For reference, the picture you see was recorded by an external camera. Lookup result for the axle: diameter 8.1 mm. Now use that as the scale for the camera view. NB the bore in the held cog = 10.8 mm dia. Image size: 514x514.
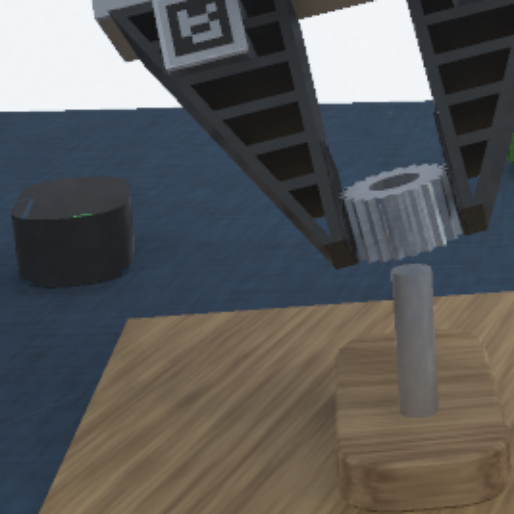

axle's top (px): (411, 269)
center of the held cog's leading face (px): (410, 241)
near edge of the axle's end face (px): (411, 275)
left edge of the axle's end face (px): (391, 270)
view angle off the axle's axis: 74°
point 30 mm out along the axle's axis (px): (403, 124)
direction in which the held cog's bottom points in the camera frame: [0.23, 0.94, 0.24]
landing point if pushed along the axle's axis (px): (411, 264)
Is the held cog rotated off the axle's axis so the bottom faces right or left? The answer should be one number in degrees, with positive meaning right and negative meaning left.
11
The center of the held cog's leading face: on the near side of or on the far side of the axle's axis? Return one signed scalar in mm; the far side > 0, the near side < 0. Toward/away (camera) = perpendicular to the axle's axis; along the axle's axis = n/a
4
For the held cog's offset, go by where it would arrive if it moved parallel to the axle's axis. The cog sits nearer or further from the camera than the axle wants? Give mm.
Further, 4 mm.
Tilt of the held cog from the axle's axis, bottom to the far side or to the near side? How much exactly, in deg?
far side, 1°
